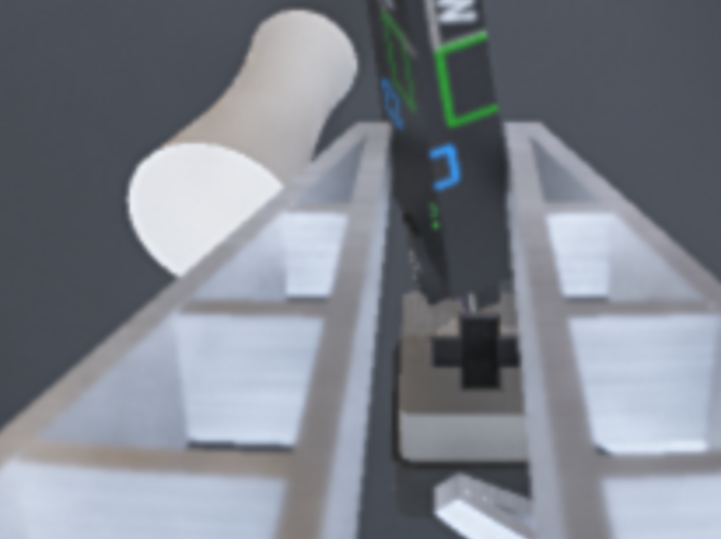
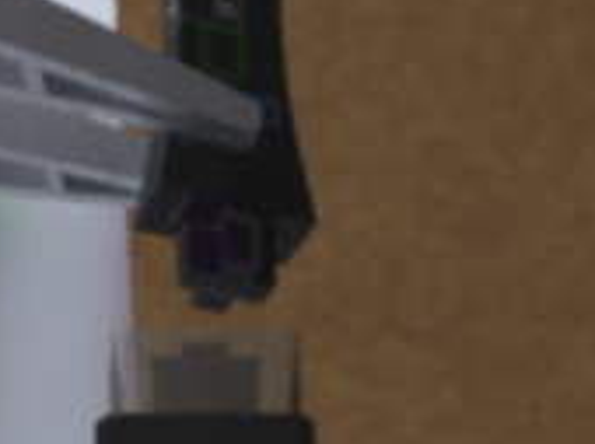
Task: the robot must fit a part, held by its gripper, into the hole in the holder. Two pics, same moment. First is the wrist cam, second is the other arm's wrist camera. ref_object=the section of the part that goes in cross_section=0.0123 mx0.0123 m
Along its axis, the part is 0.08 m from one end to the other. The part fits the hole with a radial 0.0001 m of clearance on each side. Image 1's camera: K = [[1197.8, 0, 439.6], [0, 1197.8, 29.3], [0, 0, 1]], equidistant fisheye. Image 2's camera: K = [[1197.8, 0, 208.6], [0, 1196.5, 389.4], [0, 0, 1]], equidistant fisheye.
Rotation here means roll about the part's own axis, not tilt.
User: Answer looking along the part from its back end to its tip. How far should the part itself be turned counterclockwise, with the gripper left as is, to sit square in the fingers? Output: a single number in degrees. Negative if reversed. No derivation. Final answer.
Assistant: -23

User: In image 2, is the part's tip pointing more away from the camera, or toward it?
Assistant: Toward

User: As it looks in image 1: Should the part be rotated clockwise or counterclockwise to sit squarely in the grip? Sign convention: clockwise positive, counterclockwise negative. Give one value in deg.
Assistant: 23

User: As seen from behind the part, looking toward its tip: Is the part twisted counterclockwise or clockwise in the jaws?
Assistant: Counterclockwise
